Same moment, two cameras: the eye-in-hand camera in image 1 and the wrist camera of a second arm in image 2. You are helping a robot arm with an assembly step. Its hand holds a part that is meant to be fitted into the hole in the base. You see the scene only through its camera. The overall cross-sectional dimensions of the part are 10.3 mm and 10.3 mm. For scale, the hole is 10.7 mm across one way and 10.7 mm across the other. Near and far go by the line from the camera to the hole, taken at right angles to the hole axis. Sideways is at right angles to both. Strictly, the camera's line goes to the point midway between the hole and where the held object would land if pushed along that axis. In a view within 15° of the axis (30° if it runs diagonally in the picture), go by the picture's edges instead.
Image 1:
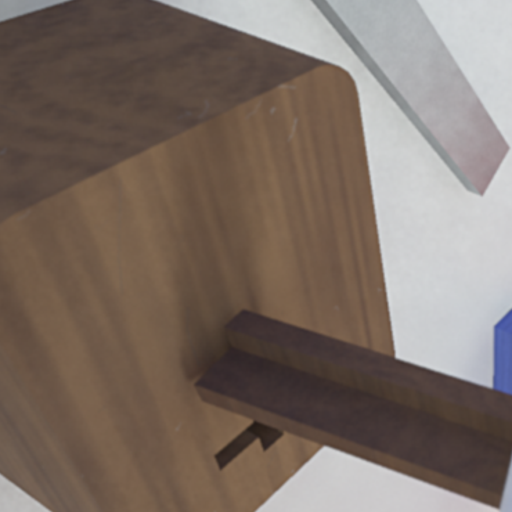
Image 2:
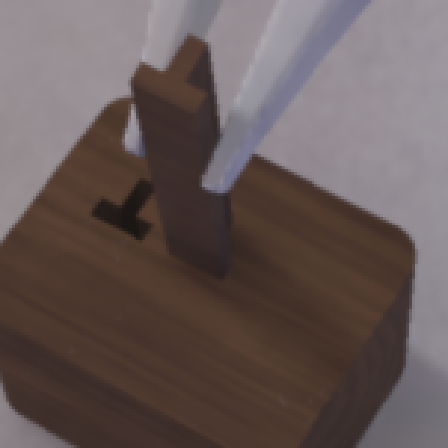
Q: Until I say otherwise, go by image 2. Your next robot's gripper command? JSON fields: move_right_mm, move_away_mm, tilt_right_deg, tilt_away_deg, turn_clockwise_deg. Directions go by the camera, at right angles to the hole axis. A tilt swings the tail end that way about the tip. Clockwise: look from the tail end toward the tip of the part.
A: {"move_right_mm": -12.4, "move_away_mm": 9.8, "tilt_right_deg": 2, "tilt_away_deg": 8, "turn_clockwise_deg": 2}
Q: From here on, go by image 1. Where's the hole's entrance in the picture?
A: (248, 436)
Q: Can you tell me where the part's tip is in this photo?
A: (227, 363)
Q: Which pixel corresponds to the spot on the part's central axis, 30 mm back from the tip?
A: (430, 434)
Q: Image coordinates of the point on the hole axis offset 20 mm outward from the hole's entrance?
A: (356, 501)
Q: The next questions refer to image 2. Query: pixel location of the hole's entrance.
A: (132, 204)
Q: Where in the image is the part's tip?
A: (210, 242)
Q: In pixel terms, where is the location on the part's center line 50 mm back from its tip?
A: (189, 120)
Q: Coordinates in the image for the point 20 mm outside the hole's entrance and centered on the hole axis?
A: (123, 143)
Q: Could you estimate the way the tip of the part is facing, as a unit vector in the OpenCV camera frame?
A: [0.05, 0.37, 0.93]
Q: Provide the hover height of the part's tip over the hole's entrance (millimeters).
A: 1.1 mm
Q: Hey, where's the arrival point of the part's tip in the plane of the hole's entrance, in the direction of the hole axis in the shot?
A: (210, 245)
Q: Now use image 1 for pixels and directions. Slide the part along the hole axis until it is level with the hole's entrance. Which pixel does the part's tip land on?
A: (220, 360)
